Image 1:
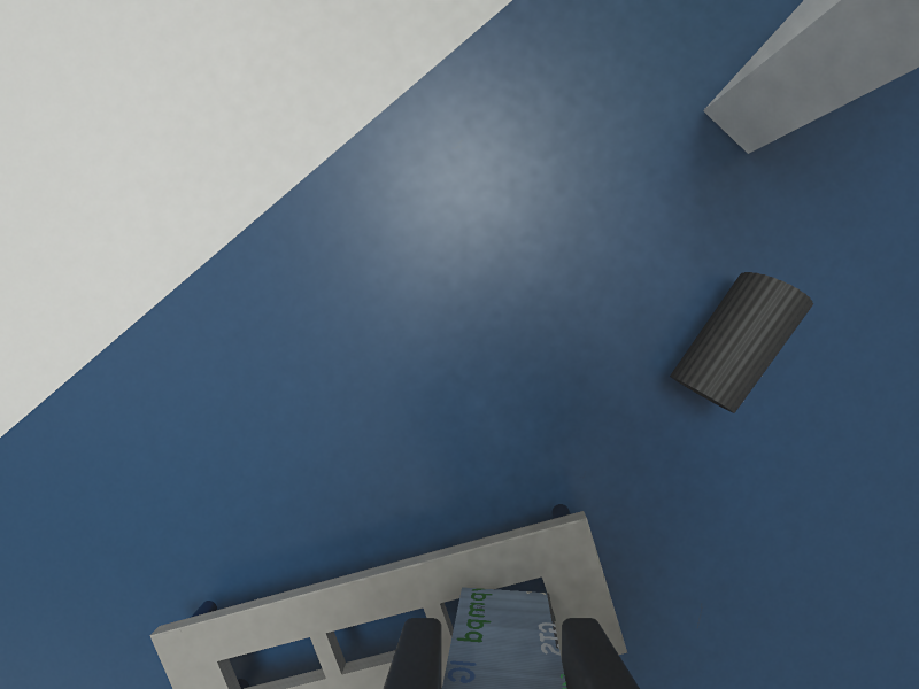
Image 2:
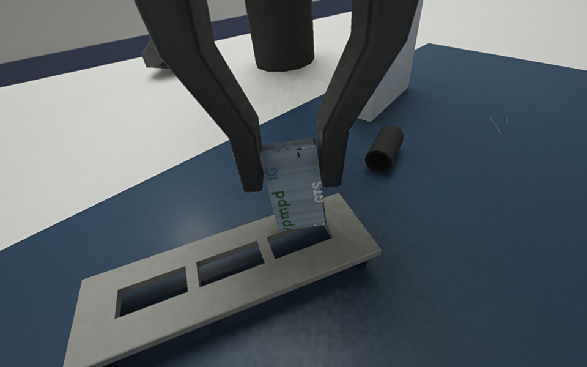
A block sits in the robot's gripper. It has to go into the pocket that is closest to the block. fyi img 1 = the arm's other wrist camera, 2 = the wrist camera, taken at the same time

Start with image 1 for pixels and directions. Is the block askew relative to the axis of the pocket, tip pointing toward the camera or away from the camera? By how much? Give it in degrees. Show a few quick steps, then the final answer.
If it were straight, the block would be seen about 38° from end-on
It's seen about 28° from end-on
Its rear end leans 38 - 28 = 10° toward the camera, so its tip points away from the camera
=> Away, 10°
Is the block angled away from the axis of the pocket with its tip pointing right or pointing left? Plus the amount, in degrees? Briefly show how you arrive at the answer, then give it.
Tip at [505, 602]
20 mm back along its center line: [504, 655]
If it were straight, that would be at [510, 671]
The difference has a component of 4.6 px left
At about 4.81 px/mm, that's 4.6 / 4.81 = 1.0 mm
Its rear end leans asin(1.0 / 20) = 3° that way, so its tip points right
=> Right, 3°
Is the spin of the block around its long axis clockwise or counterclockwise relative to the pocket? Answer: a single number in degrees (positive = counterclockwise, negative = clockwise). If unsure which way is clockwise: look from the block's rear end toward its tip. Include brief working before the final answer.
Across its tip, its midline runs from [465, 599] to [545, 605]
Matched to the pocket, that would run from [466, 612] to [543, 592]
So it's rolled about 18° clockwise
=> -18
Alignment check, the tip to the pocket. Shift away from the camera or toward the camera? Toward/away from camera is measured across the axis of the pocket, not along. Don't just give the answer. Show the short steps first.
Image 1: tip at [505, 602], pocket at [497, 612]
Image 2: tip at [302, 224], pocket at [299, 237]
Let g be the gap along the axis, d the offset away from image 1's camera, and s the offset to the right in image 1
s ≈ 2.0 mm
In image 1 it looks -2.0 mm out along the axis: 0.63 g + 0.78 d - 0.01 s = -2.0
In image 2 it looks 5.7 mm out along the axis: 0.61 g - 0.79 d + 0.02 s = 5.7
Solving: g = 2.9 mm, d = -4.9 mm
=> Away
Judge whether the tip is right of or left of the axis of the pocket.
Right
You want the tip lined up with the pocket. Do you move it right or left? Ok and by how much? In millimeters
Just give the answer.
Left, 2.0 mm
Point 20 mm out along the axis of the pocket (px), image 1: [501, 680]
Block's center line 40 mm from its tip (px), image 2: [287, 145]
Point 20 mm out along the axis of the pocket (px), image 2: [295, 206]
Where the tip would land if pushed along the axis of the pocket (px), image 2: [302, 228]
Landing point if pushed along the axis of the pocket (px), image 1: [504, 594]
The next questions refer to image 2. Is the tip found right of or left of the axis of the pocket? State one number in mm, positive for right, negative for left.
1.8
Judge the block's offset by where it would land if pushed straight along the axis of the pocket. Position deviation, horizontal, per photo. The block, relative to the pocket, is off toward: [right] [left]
Right
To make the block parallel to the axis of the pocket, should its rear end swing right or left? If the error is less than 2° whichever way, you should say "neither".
Right
